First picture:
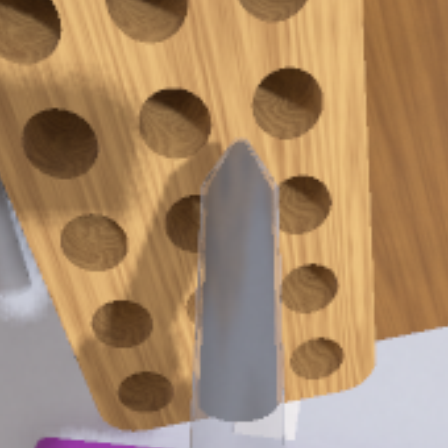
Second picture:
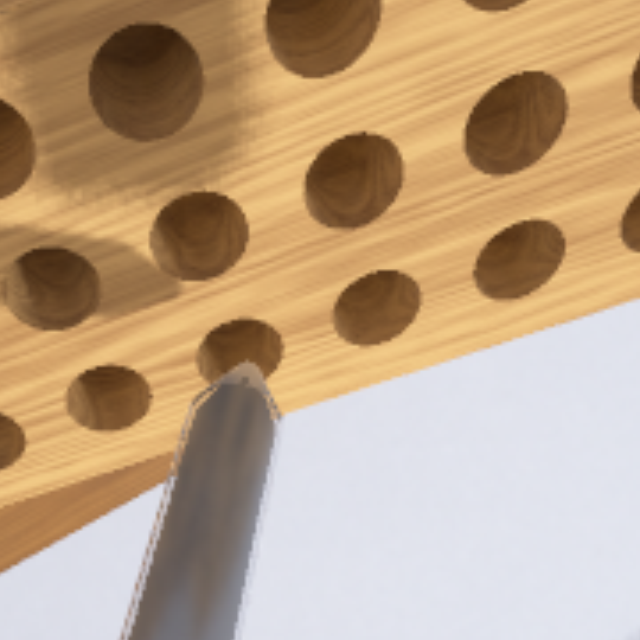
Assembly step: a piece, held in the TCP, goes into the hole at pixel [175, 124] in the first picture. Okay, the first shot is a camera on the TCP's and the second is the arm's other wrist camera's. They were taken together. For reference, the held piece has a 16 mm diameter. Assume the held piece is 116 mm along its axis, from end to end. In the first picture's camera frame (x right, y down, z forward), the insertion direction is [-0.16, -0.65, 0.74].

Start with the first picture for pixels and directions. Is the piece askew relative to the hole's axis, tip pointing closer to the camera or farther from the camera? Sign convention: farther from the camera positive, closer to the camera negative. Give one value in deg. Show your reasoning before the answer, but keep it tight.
Tip at x=240, y=144
50 mm back along its center line: x=238, y=333
If it were straight, that would be at x=274, y=269
The difference has a component of 66.1 px farther from the camera
At about 4.6 px/mm, that's 66.1 / 4.6 = 14.4 mm
Its back end leans asin(14.4 / 50) = 17° that way, so its tip points closer to the camera
Answer: -17
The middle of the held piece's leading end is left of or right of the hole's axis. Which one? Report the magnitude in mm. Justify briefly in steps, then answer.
Tip at x=240, y=144, hole at x=175, y=124
Gap along the axis ≈ 20.8 mm
Pushed straight in, it lands at x=230, y=108
Its miss has a component of 57.5 px right
Scale that way ≈ 4.15 px/mm
Offset = 57.5 / 4.15 = 13.9 mm
Answer: right, 13.9 mm
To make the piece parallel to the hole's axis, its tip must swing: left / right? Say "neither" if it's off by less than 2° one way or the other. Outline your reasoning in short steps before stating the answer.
Tip at x=240, y=144
50 mm back along its center line: x=238, y=333
If it were straight, that would be at x=274, y=269
The difference has a component of 45.0 px left
At about 5.69 px/mm, that's 45.0 / 5.69 = 7.9 mm
Its back end leans asin(7.9 / 50) = 9° that way, so its tip points right
Answer: left
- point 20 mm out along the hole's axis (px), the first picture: x=179, y=160
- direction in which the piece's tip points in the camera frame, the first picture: [-0.03, -0.86, 0.52]
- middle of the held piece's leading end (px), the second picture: x=247, y=371
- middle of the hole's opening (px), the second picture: x=199, y=238
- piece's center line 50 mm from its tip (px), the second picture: x=195, y=583
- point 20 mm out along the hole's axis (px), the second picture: x=217, y=309
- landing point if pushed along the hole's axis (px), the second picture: x=228, y=297
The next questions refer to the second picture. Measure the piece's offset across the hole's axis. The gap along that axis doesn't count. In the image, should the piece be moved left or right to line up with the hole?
Left
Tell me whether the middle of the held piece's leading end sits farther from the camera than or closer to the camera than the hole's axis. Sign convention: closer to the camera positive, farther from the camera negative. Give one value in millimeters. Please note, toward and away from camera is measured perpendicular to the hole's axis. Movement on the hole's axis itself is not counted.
-13.8
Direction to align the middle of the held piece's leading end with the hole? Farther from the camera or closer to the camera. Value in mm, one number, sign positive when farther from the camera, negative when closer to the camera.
-13.8
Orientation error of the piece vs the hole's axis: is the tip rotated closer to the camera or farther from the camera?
farther
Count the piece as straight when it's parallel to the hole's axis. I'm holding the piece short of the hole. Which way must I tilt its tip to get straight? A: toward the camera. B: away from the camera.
A
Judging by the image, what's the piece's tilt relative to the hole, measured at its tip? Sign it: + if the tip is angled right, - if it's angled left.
17°
